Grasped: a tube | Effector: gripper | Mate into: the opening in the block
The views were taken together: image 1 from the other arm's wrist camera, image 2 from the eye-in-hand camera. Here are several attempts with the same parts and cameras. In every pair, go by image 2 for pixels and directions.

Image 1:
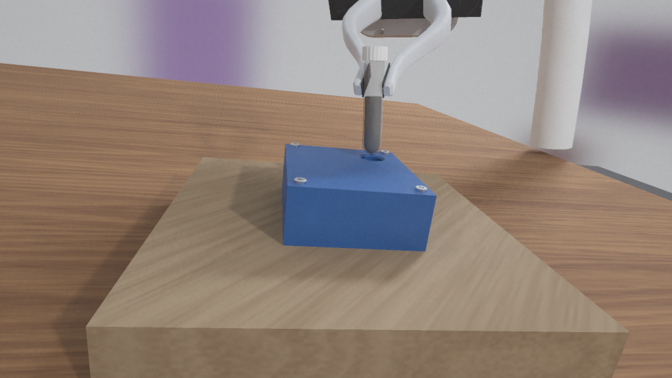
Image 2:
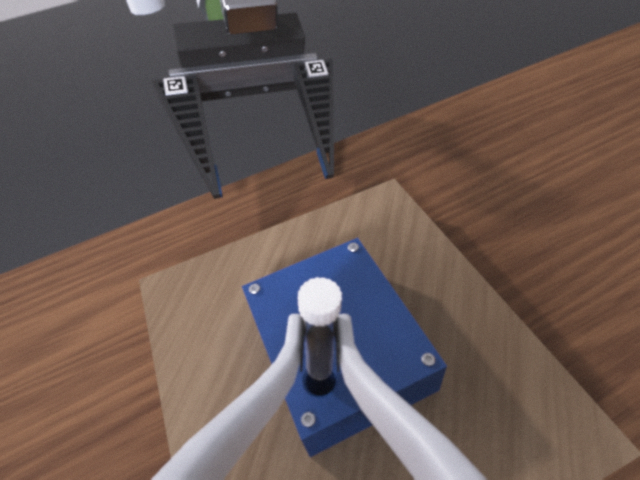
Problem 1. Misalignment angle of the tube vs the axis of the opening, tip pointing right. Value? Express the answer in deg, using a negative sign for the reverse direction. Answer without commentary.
-6

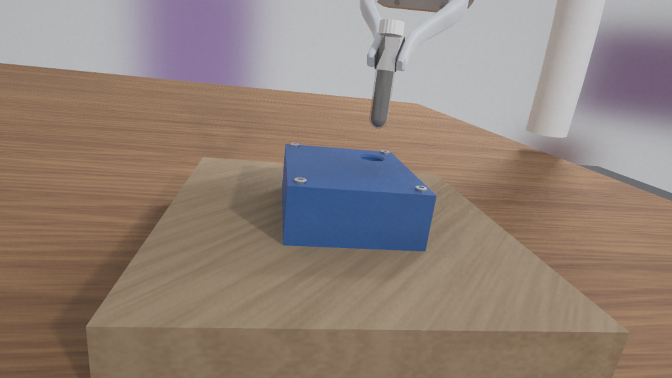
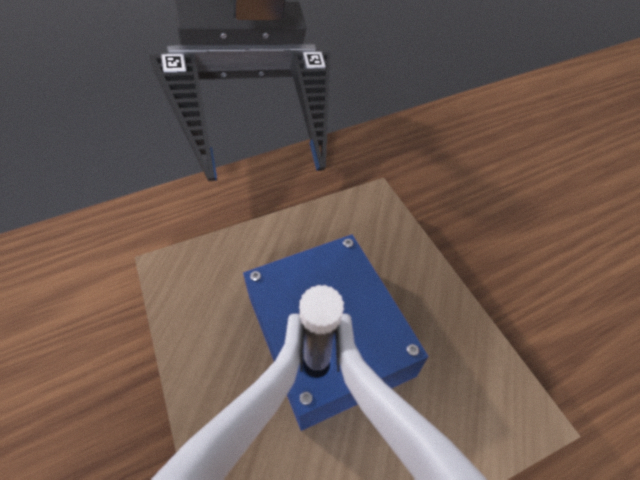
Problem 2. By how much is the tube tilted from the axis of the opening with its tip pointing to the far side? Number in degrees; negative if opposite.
5
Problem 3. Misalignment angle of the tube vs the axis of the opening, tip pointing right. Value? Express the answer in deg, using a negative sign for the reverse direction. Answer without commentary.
-1

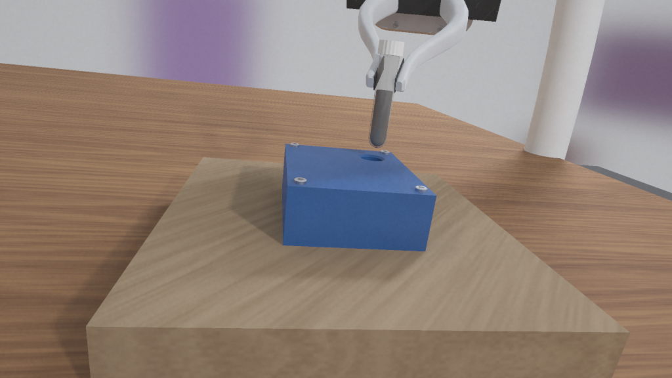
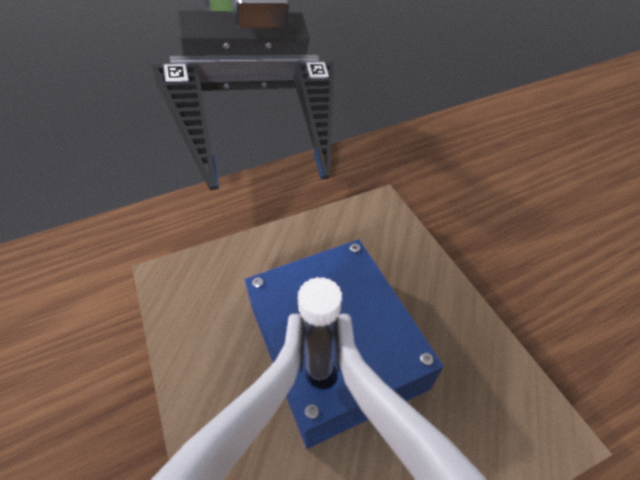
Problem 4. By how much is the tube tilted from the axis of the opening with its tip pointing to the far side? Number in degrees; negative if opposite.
0
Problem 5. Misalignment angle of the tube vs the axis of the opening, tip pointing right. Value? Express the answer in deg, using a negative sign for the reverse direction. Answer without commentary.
0

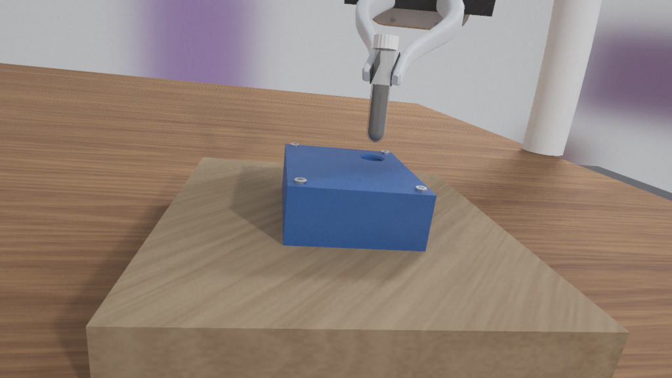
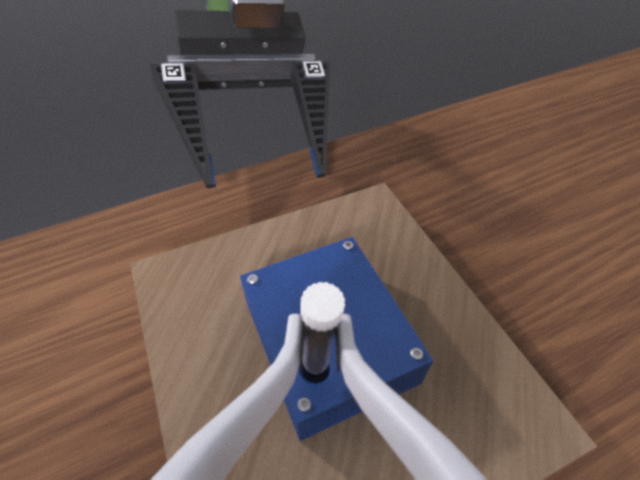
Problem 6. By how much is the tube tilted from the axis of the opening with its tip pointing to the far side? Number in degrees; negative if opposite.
5
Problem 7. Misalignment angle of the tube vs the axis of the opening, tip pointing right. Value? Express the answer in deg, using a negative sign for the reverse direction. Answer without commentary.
-3

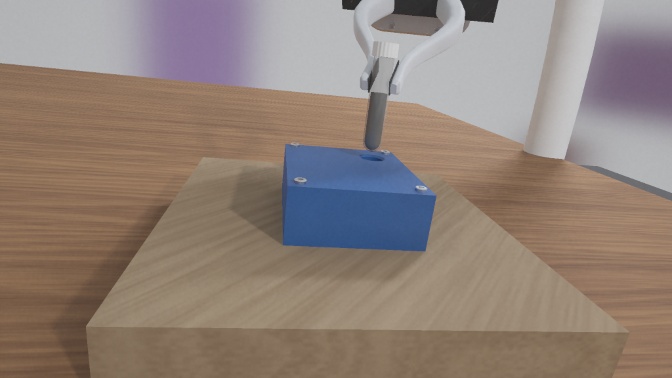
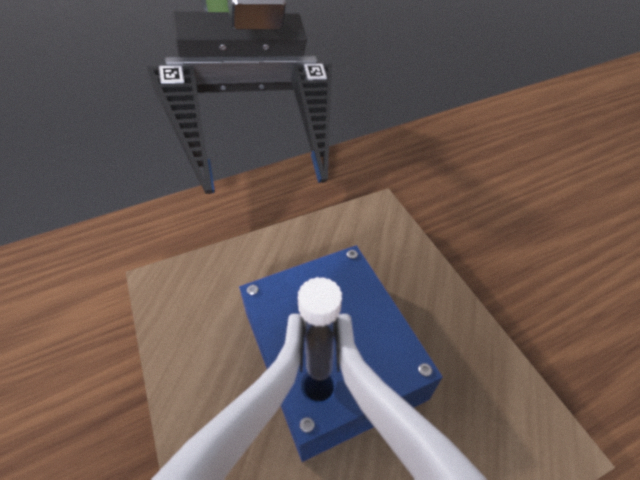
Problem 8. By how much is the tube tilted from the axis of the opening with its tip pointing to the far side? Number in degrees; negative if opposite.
0
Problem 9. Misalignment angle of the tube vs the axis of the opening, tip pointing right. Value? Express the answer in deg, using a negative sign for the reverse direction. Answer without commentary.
0

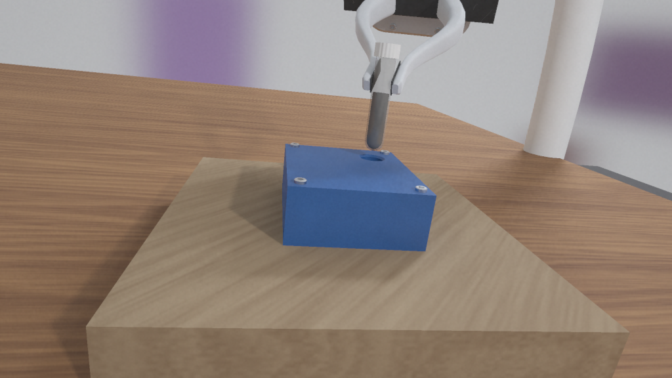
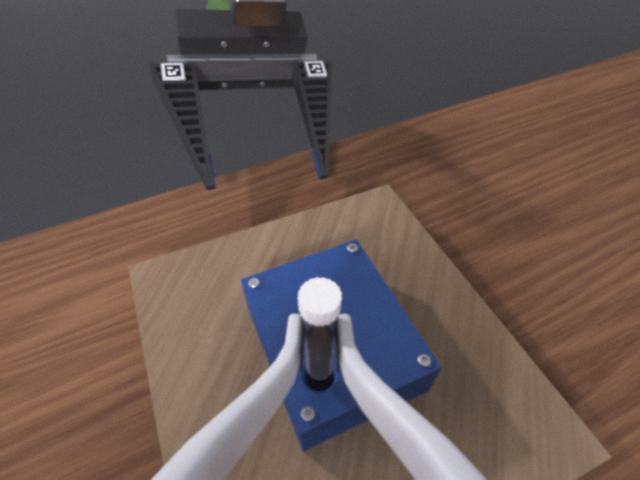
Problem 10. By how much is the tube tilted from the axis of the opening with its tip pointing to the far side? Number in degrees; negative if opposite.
0
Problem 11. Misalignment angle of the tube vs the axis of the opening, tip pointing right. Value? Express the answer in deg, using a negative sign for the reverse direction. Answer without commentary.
0
